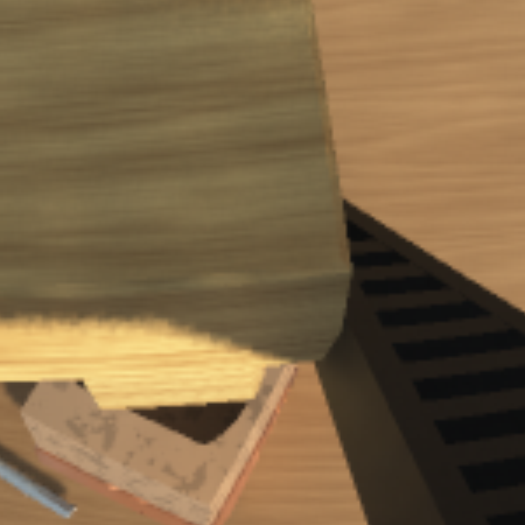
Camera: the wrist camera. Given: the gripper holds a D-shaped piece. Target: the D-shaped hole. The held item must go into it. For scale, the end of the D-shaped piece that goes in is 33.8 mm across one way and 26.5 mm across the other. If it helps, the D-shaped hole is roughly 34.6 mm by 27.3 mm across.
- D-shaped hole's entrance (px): x=164, y=373
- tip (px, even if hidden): x=175, y=359
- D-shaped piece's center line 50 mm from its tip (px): x=149, y=270
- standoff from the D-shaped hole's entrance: 10.0 mm
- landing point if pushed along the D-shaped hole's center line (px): x=176, y=374
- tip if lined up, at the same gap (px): x=162, y=357
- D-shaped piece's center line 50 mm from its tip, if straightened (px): x=168, y=257
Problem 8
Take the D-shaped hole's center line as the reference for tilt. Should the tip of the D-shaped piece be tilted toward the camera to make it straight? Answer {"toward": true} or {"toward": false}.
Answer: {"toward": true}
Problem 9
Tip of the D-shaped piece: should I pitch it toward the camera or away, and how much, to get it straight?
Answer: Toward, 2.1°
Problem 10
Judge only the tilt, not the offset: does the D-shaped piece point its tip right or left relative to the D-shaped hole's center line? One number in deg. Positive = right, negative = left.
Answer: 3.4
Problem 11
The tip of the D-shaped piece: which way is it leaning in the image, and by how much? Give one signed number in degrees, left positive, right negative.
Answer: -3.4°
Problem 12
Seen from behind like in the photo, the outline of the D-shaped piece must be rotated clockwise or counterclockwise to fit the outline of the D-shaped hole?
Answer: clockwise
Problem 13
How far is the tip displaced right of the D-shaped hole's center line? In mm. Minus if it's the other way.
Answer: 2.3
